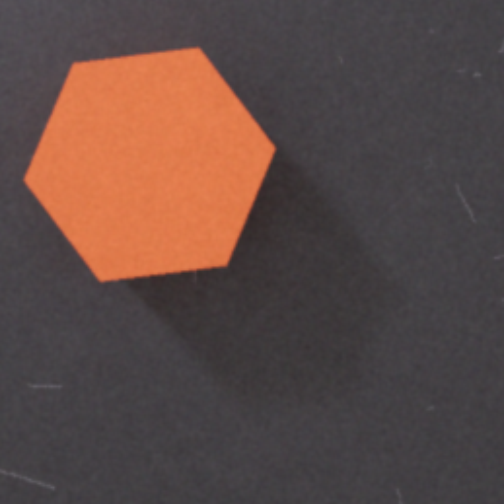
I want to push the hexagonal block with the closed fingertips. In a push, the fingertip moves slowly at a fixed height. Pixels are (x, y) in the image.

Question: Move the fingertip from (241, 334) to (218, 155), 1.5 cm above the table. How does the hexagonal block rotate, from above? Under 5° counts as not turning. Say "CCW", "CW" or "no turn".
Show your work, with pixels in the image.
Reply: In the image, it goes mostly up.
The center of mass is at (153, 165).
The push's line passes right of the center of mass.
Pushing up, right of the center of mass, turns it counterclockwise.
Answer: CCW
